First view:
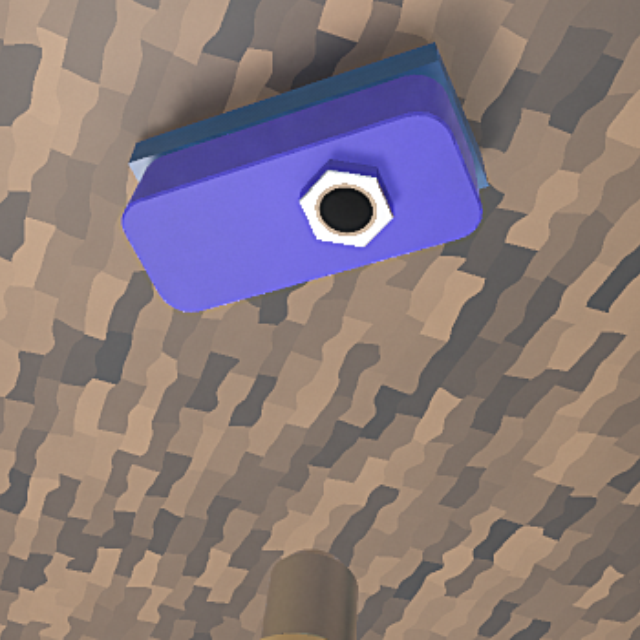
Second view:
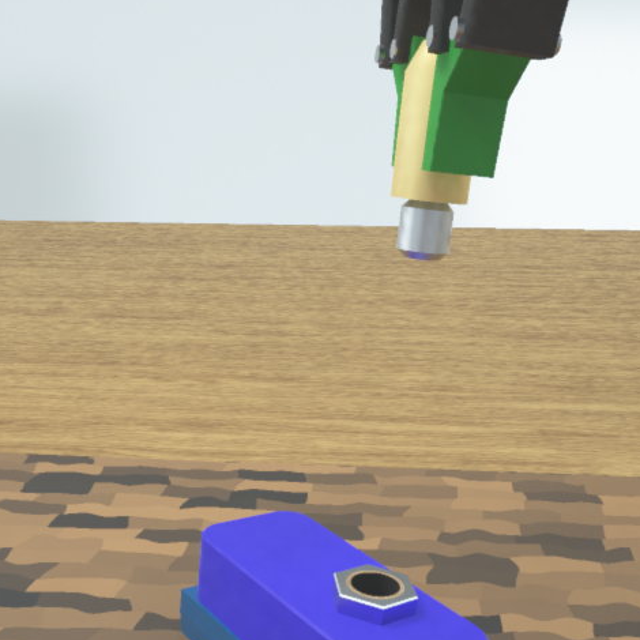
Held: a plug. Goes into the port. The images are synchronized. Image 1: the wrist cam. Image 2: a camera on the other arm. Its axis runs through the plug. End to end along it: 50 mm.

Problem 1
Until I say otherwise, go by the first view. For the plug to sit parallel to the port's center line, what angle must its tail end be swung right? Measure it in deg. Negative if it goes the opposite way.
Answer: 1

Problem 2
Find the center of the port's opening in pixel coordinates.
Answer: (346, 210)

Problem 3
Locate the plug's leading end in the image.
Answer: (315, 571)

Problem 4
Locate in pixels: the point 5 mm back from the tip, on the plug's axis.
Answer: (311, 607)

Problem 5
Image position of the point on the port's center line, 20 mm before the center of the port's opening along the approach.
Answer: (341, 262)

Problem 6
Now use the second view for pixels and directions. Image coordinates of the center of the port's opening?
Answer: (375, 584)

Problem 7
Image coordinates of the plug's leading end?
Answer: (421, 258)

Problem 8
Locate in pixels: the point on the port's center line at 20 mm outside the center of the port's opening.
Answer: (384, 516)

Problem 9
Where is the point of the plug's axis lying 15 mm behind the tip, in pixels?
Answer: (429, 196)

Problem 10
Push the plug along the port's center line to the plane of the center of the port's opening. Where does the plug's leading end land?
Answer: (378, 584)

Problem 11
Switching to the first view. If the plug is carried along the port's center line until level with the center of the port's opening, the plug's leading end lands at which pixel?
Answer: (346, 207)

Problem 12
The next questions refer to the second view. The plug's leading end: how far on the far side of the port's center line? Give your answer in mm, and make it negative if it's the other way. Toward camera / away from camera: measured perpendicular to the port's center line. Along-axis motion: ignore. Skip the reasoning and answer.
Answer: 0.2
